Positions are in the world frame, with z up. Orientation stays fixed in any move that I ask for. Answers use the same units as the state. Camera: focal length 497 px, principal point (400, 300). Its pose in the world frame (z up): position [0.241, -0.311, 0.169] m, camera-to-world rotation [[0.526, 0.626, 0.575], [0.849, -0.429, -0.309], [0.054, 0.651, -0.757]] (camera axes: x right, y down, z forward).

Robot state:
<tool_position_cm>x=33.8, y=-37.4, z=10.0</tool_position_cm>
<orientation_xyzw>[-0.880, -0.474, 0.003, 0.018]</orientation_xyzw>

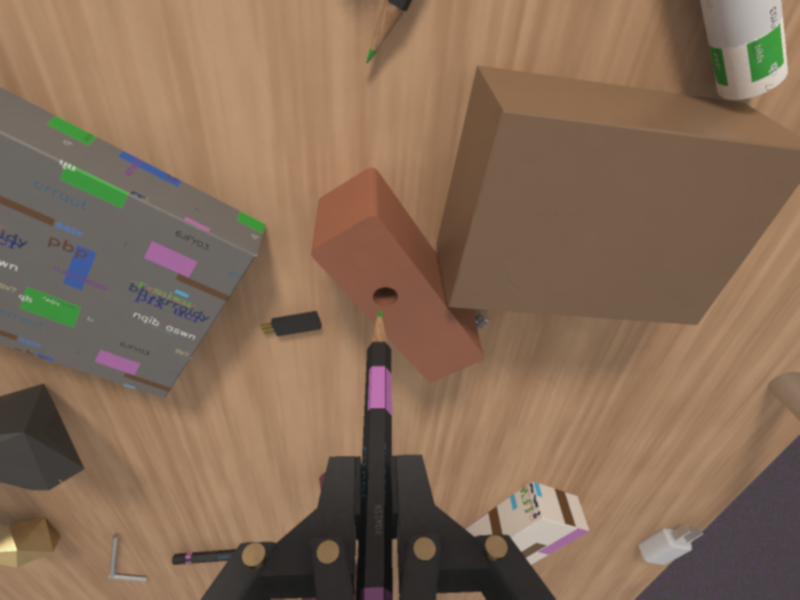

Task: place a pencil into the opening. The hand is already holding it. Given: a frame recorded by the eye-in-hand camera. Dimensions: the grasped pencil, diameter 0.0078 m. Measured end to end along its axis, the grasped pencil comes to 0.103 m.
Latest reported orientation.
[-0.880, -0.474, 0.003, 0.018]

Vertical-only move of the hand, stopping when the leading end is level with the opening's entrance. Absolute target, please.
x=33.8, y=-37.4, z=9.3

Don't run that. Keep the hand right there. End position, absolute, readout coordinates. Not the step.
x=33.8, y=-37.4, z=10.0
